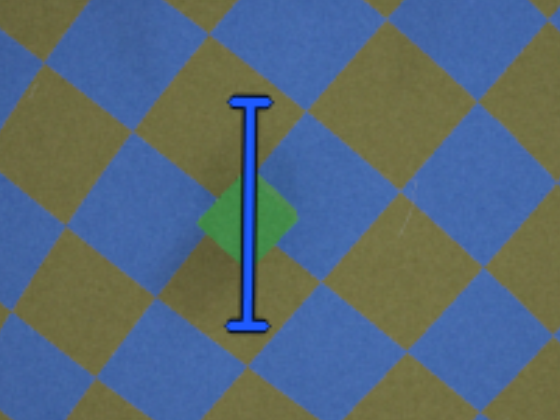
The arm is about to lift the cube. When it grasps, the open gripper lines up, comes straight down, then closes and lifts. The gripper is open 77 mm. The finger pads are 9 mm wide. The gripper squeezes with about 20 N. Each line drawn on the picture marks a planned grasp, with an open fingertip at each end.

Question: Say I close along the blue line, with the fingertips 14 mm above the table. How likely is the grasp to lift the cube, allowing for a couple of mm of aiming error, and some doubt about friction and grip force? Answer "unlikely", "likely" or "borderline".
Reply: likely
